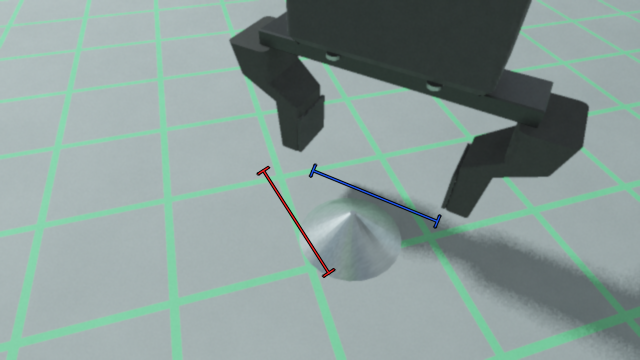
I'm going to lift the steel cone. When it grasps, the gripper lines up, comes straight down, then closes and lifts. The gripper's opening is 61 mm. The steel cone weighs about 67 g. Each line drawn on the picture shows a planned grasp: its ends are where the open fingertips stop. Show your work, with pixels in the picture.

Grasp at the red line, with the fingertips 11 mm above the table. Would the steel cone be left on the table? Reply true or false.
Open fingertips: [263, 170] and [328, 272]
Way in: clear.
Between the pads: nothing. They close 3 mm short of it.
Answer: true
